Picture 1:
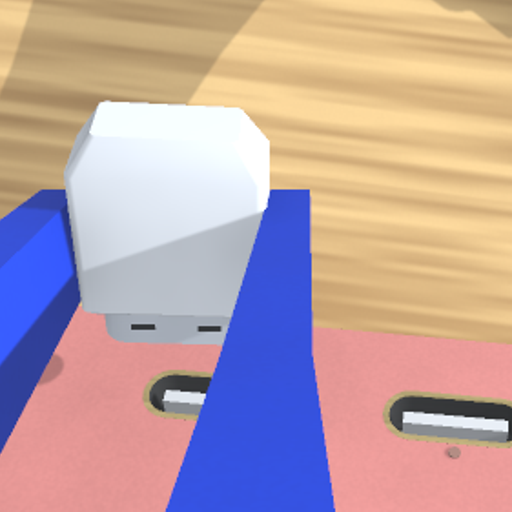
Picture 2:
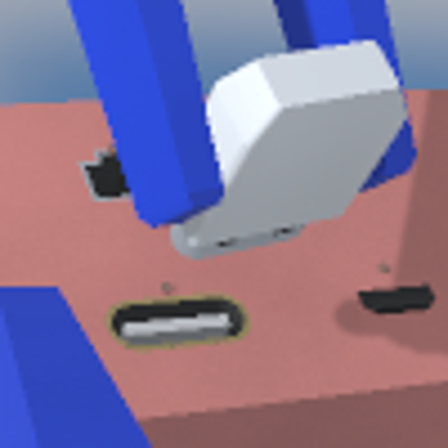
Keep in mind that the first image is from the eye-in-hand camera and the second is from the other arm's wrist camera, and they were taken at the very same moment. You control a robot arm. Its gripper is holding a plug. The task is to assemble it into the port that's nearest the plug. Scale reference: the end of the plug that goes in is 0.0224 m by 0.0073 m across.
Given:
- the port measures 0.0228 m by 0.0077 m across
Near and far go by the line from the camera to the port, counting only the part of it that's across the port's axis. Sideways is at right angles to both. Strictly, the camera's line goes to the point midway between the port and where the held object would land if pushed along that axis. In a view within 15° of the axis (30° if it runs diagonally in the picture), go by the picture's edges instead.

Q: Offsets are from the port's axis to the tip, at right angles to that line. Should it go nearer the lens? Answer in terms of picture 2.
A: Yes

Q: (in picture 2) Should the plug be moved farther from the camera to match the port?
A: No

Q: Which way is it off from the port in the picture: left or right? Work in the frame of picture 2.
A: Right

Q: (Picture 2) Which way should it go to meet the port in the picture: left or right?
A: Left

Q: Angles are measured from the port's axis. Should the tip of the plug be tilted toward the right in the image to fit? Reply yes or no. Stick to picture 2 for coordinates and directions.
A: yes

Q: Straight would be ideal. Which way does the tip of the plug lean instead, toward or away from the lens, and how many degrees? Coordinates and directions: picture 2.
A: Away from the lens, 6.4°

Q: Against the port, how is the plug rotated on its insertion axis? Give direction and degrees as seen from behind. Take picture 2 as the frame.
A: Anticlockwise 6.7°

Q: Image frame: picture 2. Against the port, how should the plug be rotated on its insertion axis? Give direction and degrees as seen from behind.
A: Clockwise 6.7°
